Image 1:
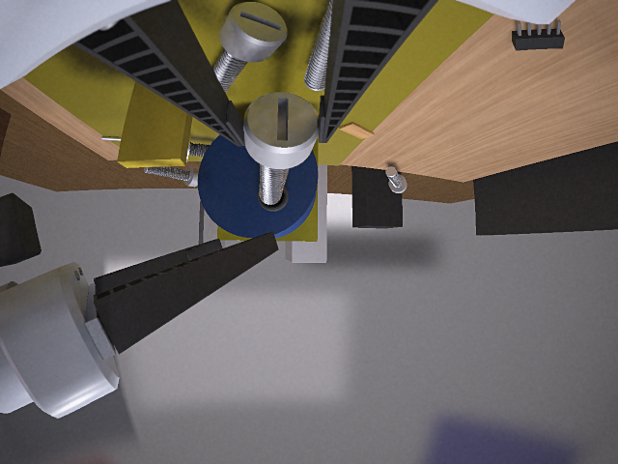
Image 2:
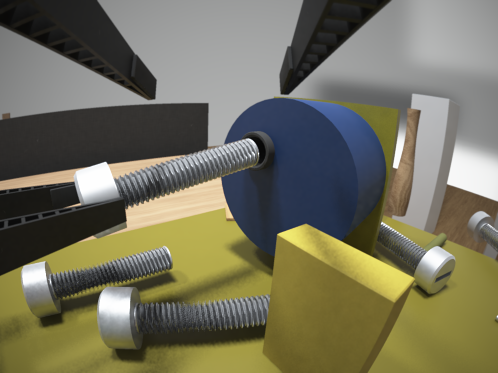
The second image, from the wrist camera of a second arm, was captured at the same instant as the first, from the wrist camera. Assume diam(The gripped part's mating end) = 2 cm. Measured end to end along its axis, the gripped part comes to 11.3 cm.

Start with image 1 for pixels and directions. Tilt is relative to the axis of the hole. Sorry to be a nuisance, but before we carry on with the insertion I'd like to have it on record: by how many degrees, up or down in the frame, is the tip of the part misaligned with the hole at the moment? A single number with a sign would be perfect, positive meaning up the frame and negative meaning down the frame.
-9°
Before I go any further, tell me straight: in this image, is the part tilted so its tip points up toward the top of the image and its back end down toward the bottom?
No
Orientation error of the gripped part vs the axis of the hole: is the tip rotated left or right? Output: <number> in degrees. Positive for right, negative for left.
-11
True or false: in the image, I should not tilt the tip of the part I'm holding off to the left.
True
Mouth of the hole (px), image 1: (272, 194)
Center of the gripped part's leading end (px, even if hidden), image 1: (270, 194)
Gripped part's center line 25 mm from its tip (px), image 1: (272, 183)
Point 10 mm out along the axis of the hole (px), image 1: (270, 192)
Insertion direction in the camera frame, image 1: [0.00, 0.04, 1.00]
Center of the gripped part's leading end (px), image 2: (250, 152)
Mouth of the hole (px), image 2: (252, 151)
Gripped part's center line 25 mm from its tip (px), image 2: (220, 161)
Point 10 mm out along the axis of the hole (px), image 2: (243, 153)
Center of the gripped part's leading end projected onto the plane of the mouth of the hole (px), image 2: (254, 151)
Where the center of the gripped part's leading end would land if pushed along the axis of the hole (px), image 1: (271, 195)
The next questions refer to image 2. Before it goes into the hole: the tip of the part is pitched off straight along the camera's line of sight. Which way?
Toward the lens
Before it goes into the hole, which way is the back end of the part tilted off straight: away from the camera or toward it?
The back end is tilted 13° away from the camera.
